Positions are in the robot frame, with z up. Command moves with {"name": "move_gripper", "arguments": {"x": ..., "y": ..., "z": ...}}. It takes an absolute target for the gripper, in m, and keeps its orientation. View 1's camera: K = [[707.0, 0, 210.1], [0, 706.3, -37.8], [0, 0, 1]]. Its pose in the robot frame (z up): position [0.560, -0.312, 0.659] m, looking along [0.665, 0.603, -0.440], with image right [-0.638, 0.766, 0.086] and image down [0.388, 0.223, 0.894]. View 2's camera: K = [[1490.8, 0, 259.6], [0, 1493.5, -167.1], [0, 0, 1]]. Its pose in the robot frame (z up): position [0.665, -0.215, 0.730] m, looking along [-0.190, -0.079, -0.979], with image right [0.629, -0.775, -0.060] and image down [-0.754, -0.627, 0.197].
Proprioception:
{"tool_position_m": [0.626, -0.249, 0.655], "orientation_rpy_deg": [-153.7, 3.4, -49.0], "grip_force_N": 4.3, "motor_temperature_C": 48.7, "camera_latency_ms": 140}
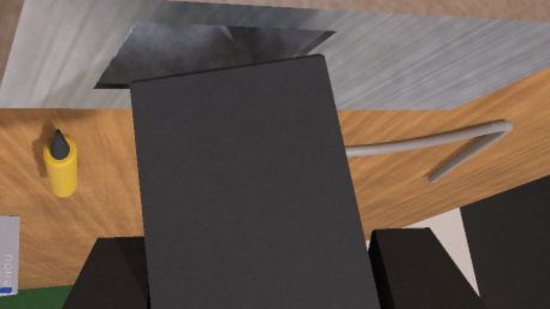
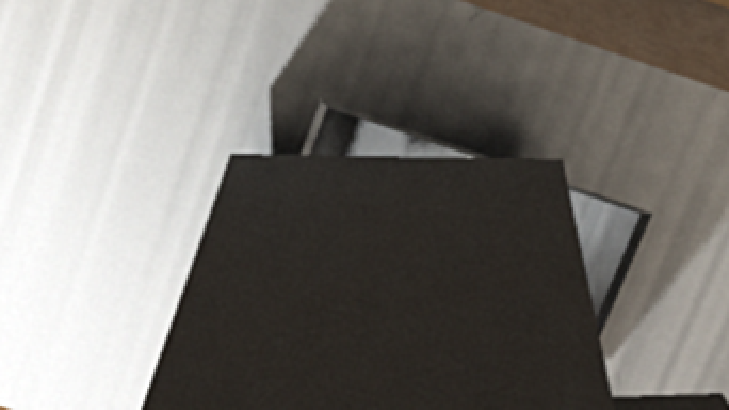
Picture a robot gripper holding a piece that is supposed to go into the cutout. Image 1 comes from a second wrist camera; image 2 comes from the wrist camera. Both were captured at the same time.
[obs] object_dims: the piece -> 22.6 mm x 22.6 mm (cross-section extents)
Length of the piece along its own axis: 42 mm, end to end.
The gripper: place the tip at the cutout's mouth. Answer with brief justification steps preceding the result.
Now at [0.626, -0.249, 0.655]
Move by [0.000, -0.003, -0.003]
x: 0.626 + 0.000 = 0.626
y: -0.249 - 0.003 = -0.252
z: 0.655 - 0.003 = 0.652
Answer: {"name": "move_gripper", "arguments": {"x": 0.626, "y": -0.252, "z": 0.652}}
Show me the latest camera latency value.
140 ms
